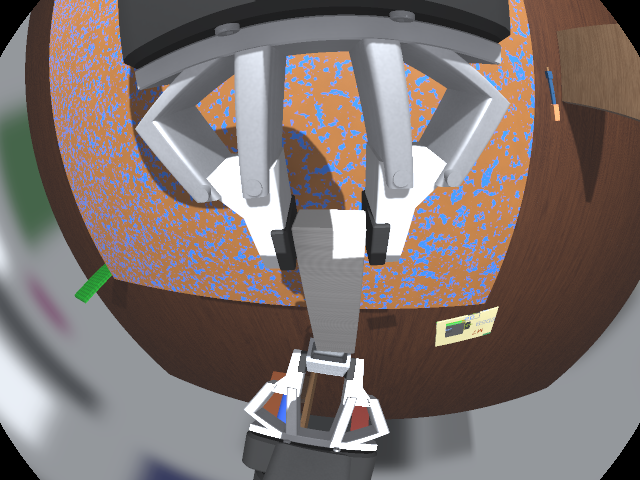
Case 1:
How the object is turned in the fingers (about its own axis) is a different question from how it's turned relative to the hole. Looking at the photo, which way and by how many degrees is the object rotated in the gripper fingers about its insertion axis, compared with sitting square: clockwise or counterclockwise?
clockwise, 8°
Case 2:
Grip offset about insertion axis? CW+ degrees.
+8°
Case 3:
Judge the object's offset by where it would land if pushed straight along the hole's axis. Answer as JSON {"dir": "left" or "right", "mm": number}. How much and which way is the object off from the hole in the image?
{"dir": "right", "mm": 2.8}
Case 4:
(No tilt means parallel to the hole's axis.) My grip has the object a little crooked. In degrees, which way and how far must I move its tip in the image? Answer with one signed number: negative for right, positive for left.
7°
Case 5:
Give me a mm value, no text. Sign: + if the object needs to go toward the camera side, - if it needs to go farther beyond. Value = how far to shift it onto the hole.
3.4
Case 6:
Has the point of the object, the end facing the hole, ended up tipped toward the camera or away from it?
Toward the camera
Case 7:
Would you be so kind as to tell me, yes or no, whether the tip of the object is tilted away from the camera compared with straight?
No
